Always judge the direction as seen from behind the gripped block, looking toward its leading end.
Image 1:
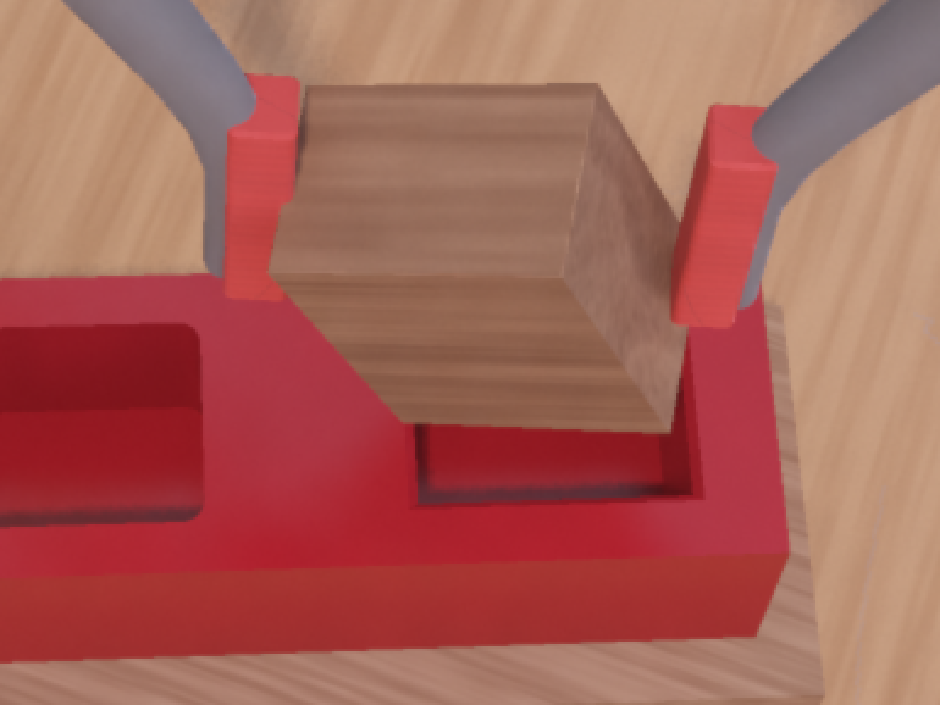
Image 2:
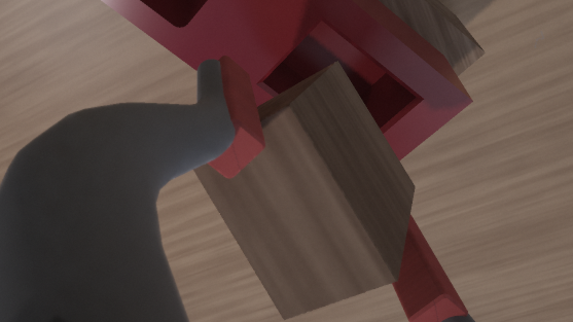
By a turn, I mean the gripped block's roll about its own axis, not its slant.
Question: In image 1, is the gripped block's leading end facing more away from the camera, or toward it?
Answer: away

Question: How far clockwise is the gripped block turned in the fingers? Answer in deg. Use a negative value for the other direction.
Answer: 9
